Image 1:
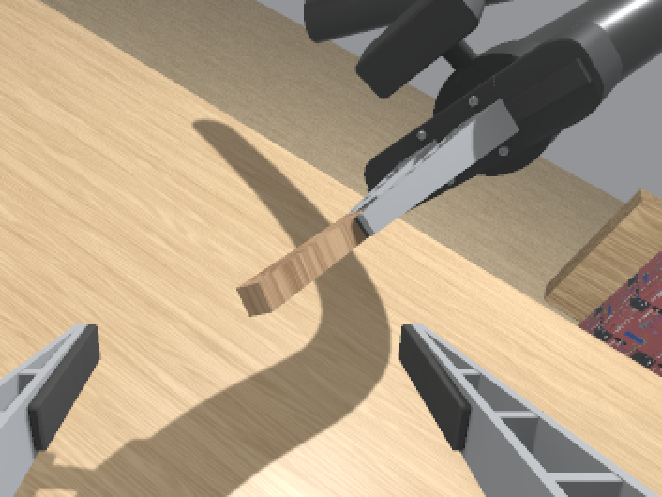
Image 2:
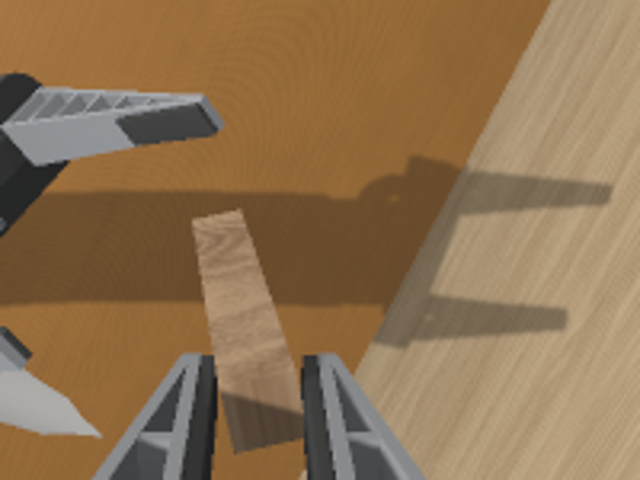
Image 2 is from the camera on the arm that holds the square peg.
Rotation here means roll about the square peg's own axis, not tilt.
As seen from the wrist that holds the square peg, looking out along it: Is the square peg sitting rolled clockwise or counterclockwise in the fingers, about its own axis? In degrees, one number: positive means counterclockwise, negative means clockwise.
+10
